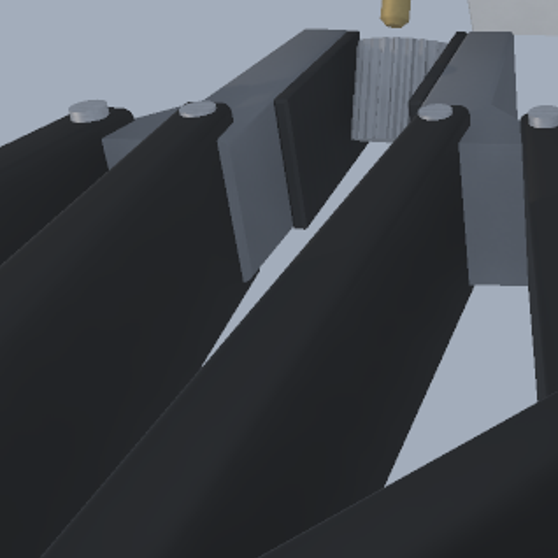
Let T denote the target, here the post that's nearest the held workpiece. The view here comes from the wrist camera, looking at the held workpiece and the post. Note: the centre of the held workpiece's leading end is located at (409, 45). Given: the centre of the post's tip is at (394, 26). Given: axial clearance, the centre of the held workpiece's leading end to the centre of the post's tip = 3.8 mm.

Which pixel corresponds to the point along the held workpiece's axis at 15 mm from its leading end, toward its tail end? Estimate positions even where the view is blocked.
(404, 124)

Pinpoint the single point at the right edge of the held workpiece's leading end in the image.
(455, 49)

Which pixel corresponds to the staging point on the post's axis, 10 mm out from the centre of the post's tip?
(389, 77)

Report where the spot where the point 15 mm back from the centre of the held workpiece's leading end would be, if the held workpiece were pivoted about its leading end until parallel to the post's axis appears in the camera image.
(402, 123)

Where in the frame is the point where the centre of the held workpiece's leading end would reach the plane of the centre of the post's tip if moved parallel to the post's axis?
(411, 26)

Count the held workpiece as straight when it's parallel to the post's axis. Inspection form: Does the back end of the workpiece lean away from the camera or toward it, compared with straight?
The back end leans 5° away from the camera.

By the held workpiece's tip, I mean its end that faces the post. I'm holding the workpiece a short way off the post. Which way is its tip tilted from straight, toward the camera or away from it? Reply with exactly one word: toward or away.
toward

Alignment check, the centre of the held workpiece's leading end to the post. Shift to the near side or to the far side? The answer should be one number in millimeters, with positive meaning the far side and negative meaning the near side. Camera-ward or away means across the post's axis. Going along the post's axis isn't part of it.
+1.2
